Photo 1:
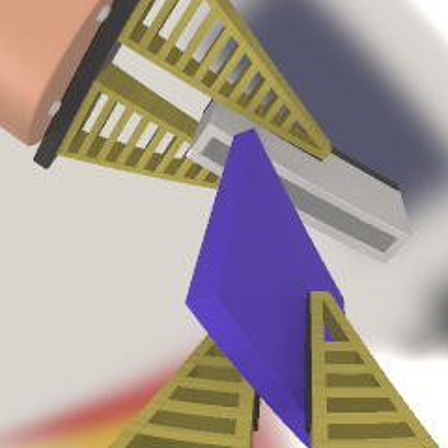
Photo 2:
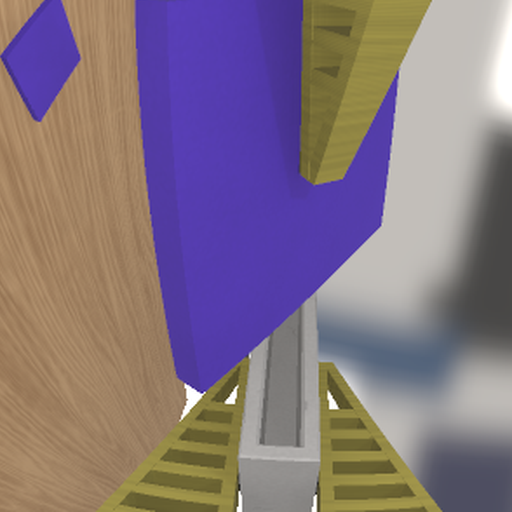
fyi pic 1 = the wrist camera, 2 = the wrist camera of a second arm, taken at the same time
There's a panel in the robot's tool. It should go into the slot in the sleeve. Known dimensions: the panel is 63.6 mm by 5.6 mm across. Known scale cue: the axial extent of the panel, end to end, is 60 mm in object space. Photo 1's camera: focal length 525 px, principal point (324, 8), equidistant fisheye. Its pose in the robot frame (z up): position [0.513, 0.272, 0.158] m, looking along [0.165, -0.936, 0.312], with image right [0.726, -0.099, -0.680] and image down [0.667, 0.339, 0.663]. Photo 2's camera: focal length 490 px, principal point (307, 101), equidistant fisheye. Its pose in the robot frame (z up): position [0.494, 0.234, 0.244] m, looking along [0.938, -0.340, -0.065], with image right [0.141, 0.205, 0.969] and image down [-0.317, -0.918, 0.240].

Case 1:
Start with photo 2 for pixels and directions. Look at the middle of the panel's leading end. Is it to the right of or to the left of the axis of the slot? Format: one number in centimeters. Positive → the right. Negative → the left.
0.24
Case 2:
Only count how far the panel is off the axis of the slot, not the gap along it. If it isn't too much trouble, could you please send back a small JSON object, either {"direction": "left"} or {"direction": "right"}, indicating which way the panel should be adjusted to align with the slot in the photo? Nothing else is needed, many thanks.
{"direction": "left"}
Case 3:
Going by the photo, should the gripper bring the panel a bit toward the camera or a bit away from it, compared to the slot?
A bit away from the camera, 1.8 mm.
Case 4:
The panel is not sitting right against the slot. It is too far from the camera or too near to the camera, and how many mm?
Too near to the camera, by 1.8 mm.
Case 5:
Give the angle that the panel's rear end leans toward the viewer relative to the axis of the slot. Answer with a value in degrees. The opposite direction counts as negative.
2
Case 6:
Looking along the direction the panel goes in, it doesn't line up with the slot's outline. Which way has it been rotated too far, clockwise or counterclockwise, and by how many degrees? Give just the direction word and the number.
clockwise 33
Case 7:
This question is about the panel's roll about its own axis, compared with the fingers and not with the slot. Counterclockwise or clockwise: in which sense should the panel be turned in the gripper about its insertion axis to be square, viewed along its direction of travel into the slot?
Clockwise
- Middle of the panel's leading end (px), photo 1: (293, 226)
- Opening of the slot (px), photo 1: (304, 202)
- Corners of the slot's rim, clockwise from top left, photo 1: (213, 138), (398, 240), (384, 254), (200, 155)
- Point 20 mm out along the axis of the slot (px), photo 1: (304, 247)
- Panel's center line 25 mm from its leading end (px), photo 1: (290, 288)
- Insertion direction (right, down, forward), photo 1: [-0.03, -0.26, 0.96]
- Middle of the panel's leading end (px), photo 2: (299, 290)
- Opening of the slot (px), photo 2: (286, 320)
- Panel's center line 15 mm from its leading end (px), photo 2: (302, 230)
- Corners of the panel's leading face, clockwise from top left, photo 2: (177, 378), (361, 219), (381, 226), (201, 395)
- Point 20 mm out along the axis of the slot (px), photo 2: (290, 244)
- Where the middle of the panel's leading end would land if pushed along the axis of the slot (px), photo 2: (297, 326)
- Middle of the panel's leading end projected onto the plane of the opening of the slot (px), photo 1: (294, 205)
